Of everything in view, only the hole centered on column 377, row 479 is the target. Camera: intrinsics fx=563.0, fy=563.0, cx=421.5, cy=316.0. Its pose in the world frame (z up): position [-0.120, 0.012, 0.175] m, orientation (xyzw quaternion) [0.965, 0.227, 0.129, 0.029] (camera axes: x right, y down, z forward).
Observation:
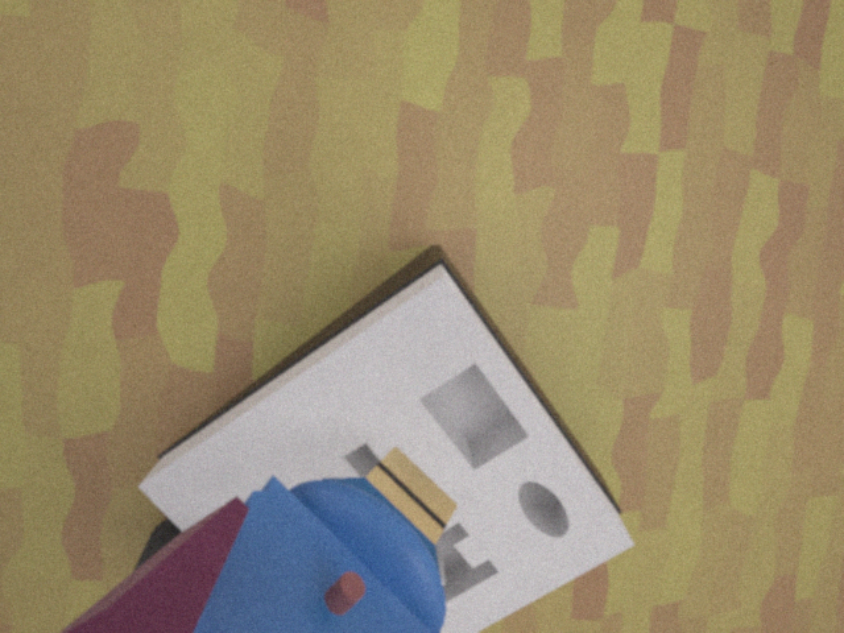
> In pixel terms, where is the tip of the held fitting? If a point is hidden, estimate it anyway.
(419, 482)
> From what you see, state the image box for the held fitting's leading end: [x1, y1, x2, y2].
[382, 446, 456, 518]
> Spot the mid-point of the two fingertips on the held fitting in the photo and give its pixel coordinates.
(317, 622)
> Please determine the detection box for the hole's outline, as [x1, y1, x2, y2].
[343, 444, 411, 513]
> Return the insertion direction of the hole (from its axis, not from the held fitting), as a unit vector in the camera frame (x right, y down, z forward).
[0.00, -0.29, 0.96]
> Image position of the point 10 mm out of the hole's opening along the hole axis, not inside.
(374, 501)
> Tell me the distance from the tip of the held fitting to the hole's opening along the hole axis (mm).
16 mm
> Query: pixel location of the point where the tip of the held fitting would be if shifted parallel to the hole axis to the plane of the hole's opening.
(419, 449)
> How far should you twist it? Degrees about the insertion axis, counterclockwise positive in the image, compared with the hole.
-17
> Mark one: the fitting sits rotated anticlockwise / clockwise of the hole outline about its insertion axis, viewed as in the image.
anticlockwise
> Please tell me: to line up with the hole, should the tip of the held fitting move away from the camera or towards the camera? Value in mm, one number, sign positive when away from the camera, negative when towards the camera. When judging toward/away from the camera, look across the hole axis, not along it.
10
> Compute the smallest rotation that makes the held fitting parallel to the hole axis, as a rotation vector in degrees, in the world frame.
[-9, 19, 4]
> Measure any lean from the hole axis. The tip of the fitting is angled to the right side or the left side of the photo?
It is angled to the right side.
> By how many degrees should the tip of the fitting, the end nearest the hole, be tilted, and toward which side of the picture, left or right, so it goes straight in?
22° to the left
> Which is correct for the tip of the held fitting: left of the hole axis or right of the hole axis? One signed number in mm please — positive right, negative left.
11
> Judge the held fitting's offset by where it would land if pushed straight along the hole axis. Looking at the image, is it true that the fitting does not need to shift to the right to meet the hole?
Yes
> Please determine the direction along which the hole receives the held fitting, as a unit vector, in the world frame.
[0.13, 0.26, -0.96]
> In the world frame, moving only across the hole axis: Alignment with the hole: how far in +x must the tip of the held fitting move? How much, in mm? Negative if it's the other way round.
-5
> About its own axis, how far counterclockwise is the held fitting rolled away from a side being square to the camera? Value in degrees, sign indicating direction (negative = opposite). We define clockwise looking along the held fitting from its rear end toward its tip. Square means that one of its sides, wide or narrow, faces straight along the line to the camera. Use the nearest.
-6
